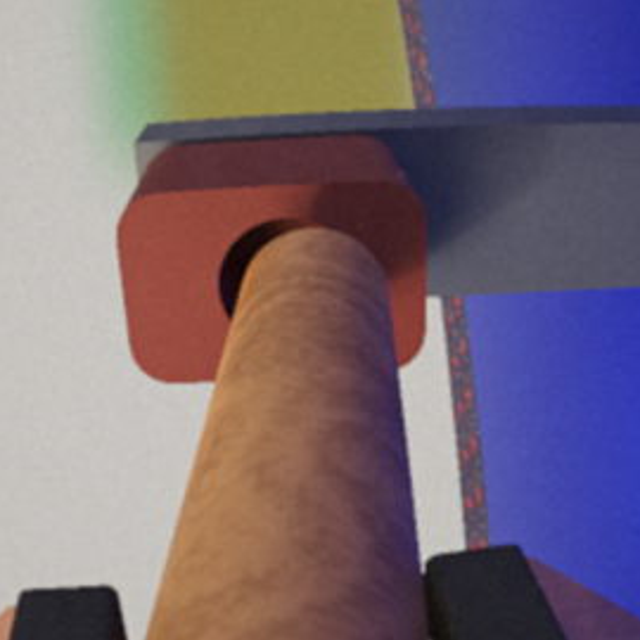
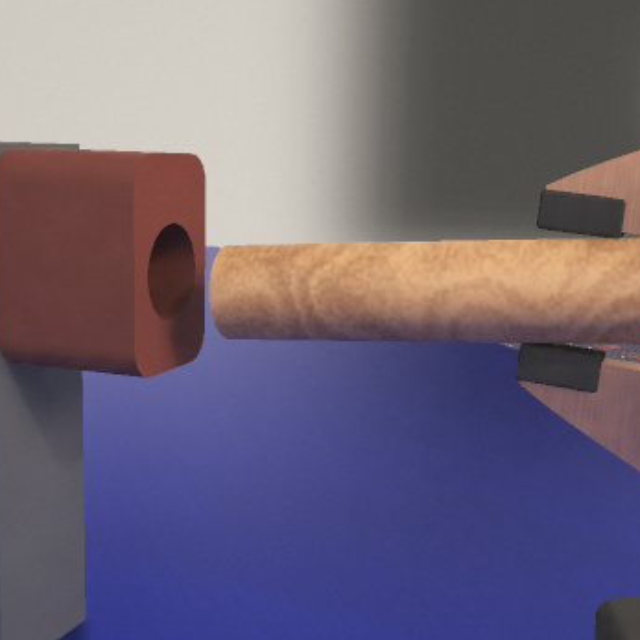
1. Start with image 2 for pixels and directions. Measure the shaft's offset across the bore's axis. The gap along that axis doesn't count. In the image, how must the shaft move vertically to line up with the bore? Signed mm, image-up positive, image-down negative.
+3.5 mm
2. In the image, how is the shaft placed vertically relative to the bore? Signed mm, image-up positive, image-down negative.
-3.5 mm
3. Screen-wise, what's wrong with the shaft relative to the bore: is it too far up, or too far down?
It's too far down on the screen.
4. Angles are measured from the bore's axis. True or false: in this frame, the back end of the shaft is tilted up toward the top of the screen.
True
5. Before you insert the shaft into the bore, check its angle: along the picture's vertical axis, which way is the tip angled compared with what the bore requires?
Down
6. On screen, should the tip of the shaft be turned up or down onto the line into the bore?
up
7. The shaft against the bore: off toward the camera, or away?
away
